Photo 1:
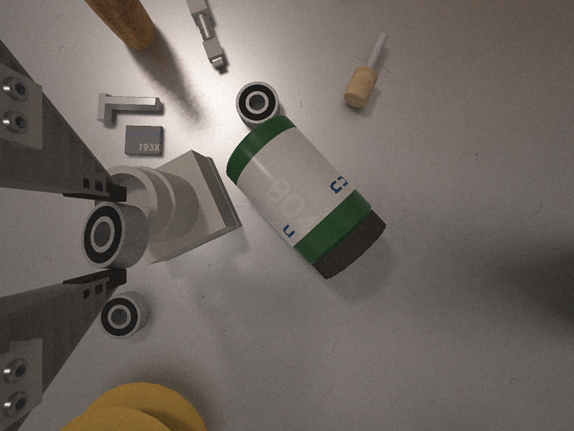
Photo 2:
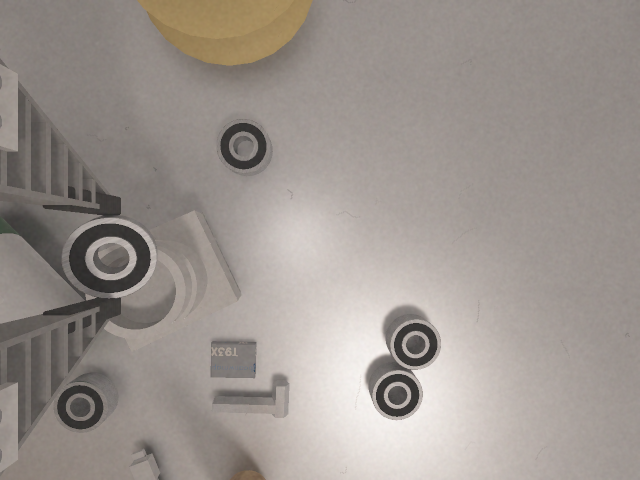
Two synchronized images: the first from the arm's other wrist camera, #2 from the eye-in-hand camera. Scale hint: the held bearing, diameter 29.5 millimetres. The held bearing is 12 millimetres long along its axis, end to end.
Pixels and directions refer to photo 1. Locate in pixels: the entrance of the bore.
(121, 203)
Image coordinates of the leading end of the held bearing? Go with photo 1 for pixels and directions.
(126, 236)
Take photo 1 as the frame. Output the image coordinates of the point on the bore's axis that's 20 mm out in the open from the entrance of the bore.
(87, 201)
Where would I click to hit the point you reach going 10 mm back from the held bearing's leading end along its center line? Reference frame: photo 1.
(105, 234)
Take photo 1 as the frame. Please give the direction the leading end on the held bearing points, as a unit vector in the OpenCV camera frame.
[0.41, 0.14, 0.90]
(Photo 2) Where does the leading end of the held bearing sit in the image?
(115, 253)
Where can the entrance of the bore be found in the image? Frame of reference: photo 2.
(136, 291)
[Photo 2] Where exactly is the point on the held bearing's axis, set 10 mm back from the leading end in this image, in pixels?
(112, 257)
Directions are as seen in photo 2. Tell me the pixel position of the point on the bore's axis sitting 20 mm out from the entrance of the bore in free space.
(114, 300)
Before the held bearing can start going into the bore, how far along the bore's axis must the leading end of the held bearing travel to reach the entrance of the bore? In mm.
4.7 mm
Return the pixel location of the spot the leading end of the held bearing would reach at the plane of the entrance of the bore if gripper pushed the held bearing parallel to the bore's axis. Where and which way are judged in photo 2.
(120, 252)
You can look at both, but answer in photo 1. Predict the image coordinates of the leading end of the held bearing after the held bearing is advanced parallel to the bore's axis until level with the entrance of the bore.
(133, 236)
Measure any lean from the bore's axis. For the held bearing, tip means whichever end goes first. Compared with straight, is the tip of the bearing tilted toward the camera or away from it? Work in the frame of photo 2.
The tip is tilted 14° away from the camera.
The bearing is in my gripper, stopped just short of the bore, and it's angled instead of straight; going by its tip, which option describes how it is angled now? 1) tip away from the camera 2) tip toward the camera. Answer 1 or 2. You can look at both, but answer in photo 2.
1
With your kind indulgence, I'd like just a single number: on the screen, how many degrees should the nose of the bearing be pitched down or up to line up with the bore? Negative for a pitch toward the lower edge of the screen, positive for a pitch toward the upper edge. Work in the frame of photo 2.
-11°
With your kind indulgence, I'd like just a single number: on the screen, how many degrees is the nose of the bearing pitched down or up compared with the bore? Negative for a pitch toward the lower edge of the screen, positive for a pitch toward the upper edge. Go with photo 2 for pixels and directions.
+11°
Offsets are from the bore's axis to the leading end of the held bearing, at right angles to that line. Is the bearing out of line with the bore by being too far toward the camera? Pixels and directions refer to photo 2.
No
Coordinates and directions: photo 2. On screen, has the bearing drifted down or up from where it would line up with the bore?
Up
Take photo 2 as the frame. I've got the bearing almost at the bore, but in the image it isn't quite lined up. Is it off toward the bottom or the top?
top
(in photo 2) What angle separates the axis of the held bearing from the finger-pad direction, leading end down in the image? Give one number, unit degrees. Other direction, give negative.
-8
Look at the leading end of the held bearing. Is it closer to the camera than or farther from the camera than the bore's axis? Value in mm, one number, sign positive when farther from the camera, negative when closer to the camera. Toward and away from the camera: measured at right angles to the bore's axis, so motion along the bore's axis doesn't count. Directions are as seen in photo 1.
-6.2
